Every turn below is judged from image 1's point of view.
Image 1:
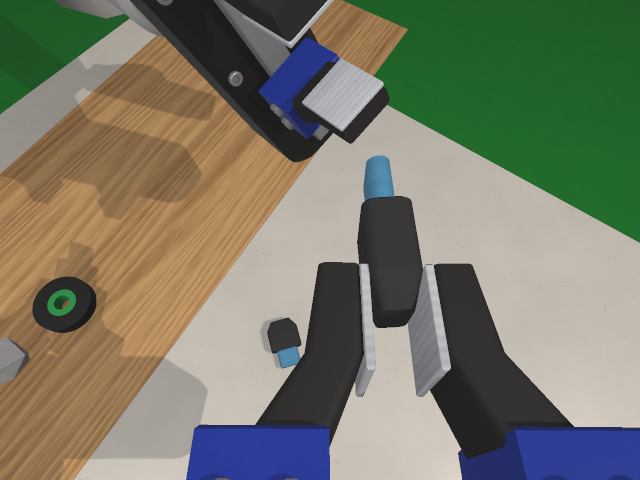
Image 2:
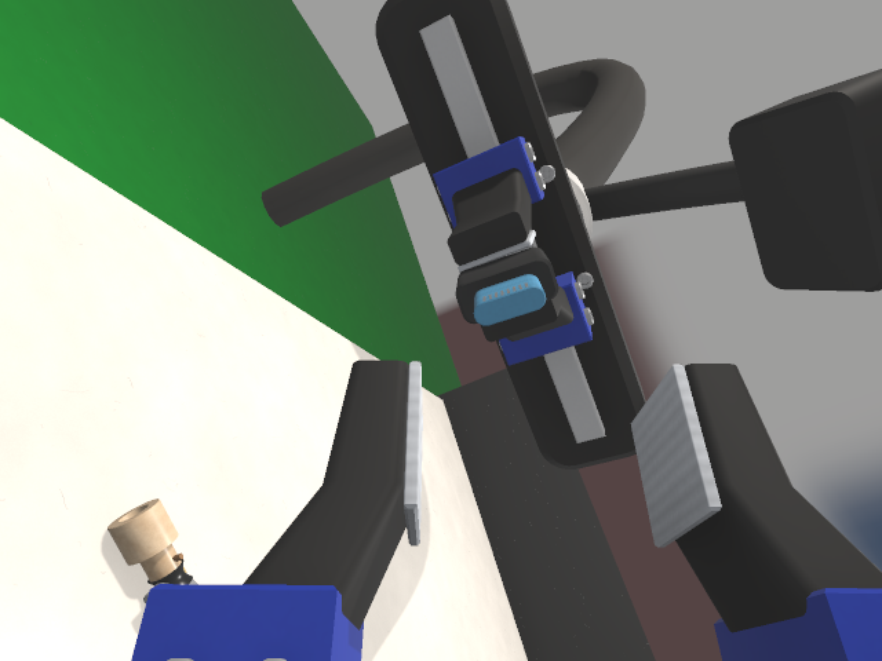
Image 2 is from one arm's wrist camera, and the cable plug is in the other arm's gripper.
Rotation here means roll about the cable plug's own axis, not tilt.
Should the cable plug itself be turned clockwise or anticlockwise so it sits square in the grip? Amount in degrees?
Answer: Clockwise, 3°
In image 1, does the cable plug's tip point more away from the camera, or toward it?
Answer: Away
